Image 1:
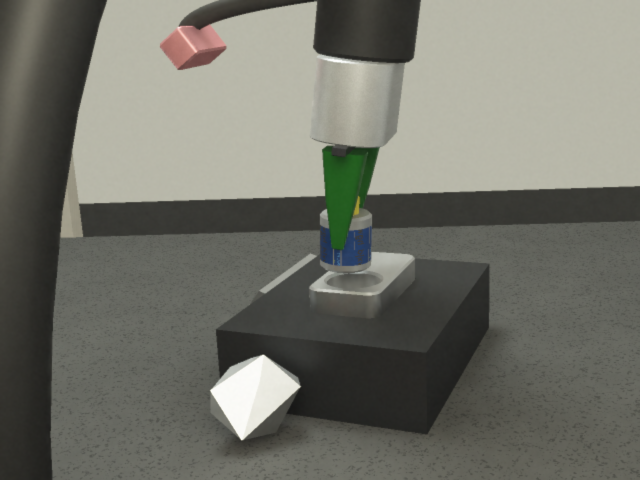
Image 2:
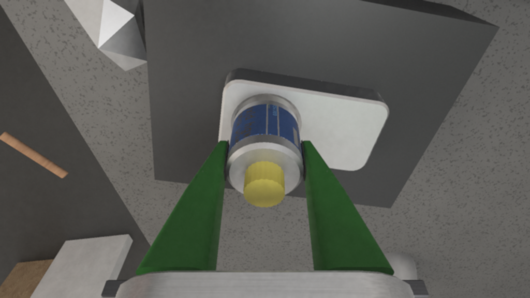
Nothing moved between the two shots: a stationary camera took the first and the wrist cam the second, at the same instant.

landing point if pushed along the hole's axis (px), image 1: (346,279)

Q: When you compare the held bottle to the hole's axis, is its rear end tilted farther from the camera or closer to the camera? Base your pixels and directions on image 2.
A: farther
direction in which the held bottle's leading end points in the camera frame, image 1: [0.00, 0.96, 0.29]
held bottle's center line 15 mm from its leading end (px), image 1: (345,247)
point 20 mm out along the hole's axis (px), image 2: (266,143)
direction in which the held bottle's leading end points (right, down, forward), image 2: [0.02, -0.64, 0.77]

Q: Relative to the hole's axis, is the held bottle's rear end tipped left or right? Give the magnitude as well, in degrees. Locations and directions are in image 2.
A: left, 1 degree

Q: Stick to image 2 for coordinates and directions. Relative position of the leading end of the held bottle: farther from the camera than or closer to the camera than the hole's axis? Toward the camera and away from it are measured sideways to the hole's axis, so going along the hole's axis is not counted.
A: closer

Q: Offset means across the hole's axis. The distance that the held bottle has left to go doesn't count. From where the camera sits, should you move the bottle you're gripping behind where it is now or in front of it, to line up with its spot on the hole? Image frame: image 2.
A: Behind
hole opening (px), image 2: (266,125)
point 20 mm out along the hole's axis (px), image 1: (352,253)
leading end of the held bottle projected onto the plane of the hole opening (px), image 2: (265,117)
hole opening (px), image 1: (353,279)
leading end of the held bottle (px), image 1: (345,265)
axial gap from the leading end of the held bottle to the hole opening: 10.6 mm
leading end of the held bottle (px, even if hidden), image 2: (265,126)
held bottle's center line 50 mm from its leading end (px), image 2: (264,187)
